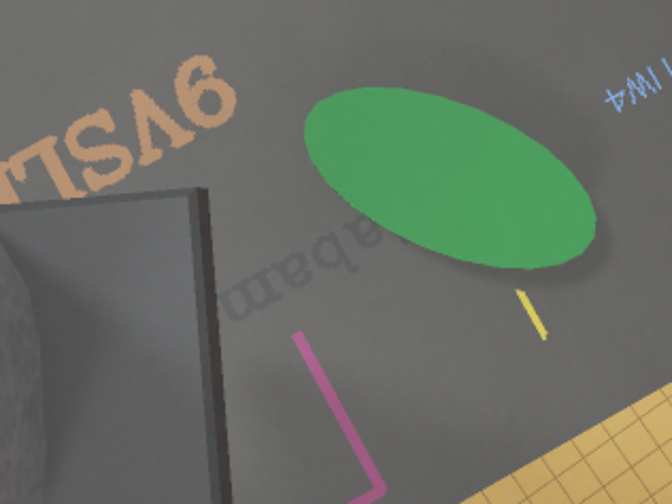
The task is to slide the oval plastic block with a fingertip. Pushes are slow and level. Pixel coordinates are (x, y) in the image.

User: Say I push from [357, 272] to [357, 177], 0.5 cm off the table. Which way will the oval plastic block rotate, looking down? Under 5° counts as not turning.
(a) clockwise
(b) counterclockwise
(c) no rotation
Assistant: a
